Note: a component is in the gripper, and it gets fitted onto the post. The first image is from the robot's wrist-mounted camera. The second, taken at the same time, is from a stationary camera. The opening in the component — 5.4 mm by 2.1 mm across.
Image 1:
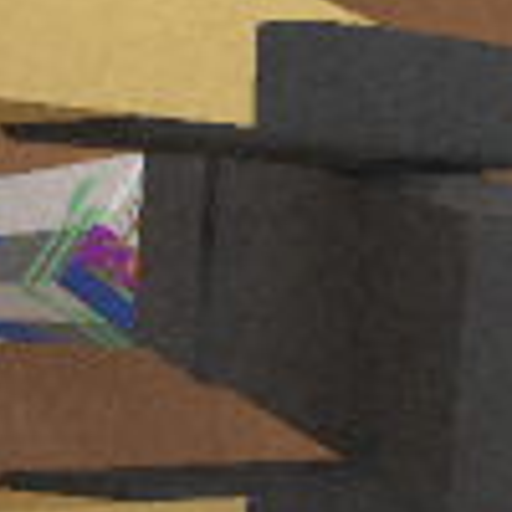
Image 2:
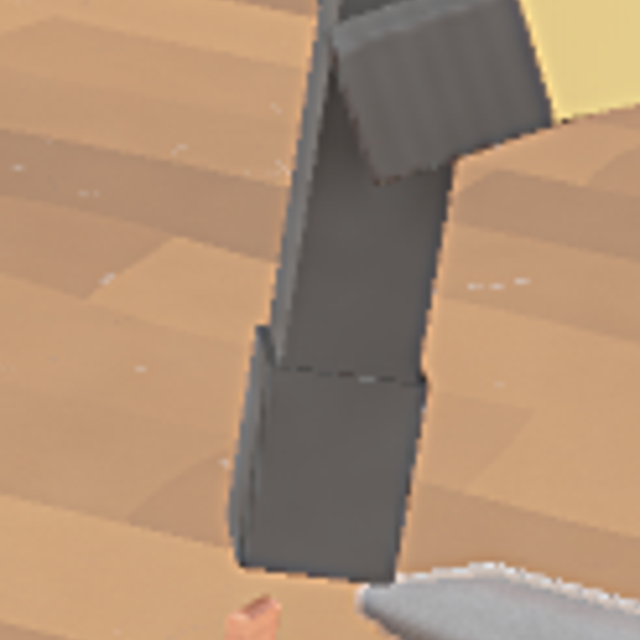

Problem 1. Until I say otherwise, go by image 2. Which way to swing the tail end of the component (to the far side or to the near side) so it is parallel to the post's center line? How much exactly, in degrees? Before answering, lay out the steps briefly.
If it were straight, the component would be seen about 67° from end-on
It's seen about 75° from end-on
Its tail end leans 75 - 67 = 8° to the far side, so its leading end points to the near side
=> near side, 8°
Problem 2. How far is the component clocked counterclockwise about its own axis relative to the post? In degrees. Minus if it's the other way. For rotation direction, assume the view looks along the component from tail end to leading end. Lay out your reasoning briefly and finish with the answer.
Across its leading end, its midline runs from (230, 541) to (384, 560)
Matched to the post, that would run from (240, 531) to (376, 571)
So it's rolled about 34° counterclockwise
=> +34
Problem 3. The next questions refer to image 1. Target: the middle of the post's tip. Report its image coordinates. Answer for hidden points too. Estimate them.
(248, 244)
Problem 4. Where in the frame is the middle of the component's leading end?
(224, 232)
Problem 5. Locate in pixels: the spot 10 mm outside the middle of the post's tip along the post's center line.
(298, 241)
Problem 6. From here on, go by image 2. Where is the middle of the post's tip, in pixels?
(254, 604)
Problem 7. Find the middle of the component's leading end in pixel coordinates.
(307, 550)
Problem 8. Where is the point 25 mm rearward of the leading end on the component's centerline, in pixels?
(360, 234)
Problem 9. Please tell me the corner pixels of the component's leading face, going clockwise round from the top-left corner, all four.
(224, 514), (375, 533), (395, 588), (235, 569)
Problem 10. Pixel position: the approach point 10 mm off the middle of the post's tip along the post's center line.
(269, 487)
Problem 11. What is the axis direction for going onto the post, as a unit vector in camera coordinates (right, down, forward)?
[-0.06, 0.89, 0.45]
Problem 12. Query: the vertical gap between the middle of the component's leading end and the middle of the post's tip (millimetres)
5.2 mm
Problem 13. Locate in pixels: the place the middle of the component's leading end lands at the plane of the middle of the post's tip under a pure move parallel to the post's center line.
(299, 611)
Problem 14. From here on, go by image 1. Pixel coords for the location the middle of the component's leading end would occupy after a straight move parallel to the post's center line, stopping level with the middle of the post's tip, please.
(200, 234)
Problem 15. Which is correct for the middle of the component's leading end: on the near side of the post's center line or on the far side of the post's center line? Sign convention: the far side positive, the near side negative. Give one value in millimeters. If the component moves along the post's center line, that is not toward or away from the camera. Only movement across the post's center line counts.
-3.4
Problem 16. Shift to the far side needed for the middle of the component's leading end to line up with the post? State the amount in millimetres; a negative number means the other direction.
+3.4
